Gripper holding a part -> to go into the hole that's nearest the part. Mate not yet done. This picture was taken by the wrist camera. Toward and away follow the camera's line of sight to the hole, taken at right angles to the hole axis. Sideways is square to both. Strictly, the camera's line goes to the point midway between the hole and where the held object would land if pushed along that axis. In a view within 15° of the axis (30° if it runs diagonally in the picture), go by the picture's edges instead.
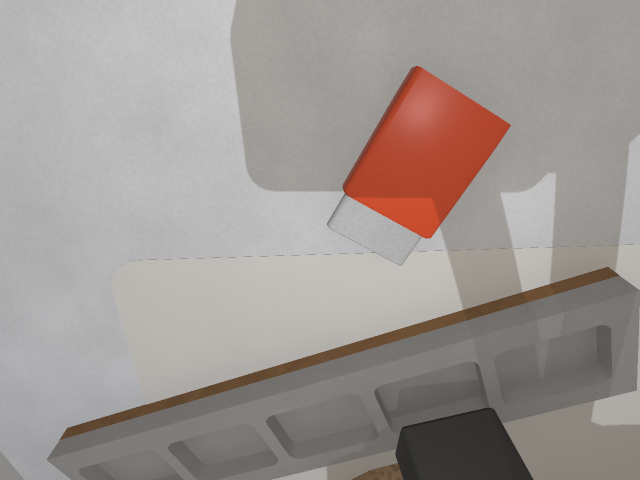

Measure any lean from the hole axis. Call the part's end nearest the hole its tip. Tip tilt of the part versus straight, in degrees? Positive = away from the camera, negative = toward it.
-15°

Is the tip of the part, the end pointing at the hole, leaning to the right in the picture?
No

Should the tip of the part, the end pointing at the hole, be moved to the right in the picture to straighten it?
Yes

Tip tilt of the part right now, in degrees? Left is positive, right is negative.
+5°

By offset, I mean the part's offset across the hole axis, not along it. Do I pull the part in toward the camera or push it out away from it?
Pull it in toward the camera, 5.6 mm.

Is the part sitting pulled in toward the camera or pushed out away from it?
Pushed out away from the camera, 5.6 mm.

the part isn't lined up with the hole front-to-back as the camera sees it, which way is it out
back, away from the camera
